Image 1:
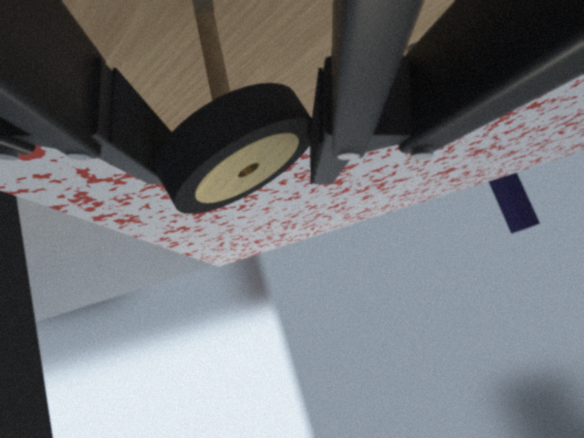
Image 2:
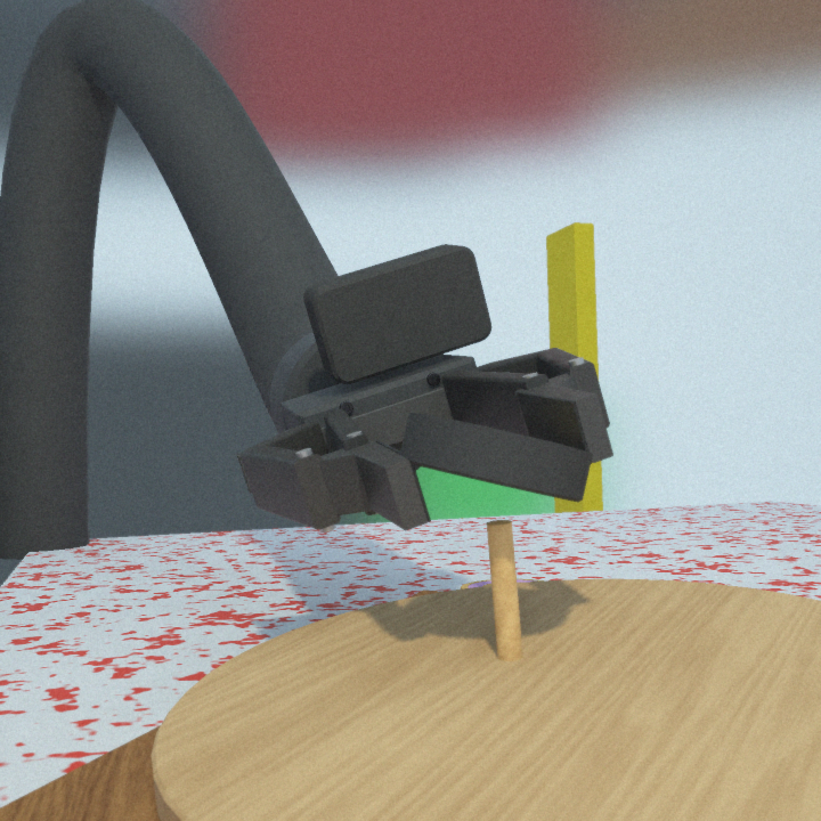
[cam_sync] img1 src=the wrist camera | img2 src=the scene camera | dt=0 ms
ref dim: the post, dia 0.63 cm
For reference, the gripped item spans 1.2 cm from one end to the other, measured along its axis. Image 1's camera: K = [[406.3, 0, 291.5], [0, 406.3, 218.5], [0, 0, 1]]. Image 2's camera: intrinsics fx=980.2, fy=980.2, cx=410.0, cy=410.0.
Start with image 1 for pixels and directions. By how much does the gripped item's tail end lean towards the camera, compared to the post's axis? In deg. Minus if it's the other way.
4
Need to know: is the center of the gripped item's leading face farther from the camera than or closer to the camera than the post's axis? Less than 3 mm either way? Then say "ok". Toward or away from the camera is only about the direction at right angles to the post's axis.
closer
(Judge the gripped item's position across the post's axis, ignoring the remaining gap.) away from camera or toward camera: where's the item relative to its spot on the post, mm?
toward camera, 5.2 mm
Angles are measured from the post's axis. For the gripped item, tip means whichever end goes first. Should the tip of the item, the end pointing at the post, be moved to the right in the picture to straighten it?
Yes
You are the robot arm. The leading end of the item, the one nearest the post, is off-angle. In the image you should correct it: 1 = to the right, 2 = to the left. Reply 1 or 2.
1
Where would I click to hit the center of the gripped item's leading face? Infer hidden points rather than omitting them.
(227, 136)
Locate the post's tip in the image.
(224, 113)
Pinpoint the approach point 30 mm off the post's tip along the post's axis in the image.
(243, 204)
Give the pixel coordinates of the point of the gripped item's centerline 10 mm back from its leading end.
(244, 163)
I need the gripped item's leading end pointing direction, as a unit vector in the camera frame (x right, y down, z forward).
[-0.52, -0.84, 0.17]
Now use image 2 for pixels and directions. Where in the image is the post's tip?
(499, 522)
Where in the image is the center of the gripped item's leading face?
(489, 481)
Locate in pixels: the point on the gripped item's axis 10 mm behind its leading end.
(497, 443)
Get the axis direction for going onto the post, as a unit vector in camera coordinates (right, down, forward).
[0.09, 0.99, 0.07]
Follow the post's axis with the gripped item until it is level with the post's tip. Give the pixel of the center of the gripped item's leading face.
(492, 519)
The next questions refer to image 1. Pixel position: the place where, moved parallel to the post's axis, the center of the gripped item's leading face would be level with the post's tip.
(221, 106)
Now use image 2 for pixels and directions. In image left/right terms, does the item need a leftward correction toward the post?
No
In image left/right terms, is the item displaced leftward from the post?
Yes
